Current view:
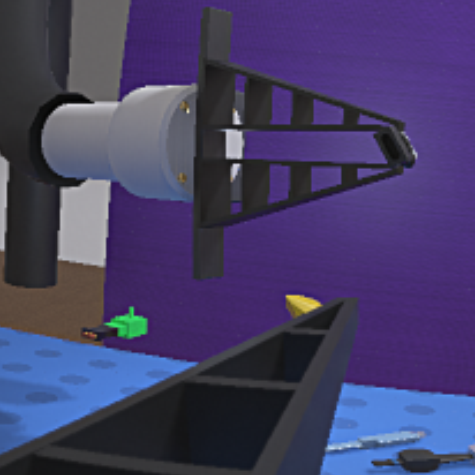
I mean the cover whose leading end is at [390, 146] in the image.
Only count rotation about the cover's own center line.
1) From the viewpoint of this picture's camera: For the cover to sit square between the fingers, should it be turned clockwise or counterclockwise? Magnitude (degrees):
30.3° clockwise
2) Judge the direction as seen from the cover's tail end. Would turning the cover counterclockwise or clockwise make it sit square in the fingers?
counterclockwise
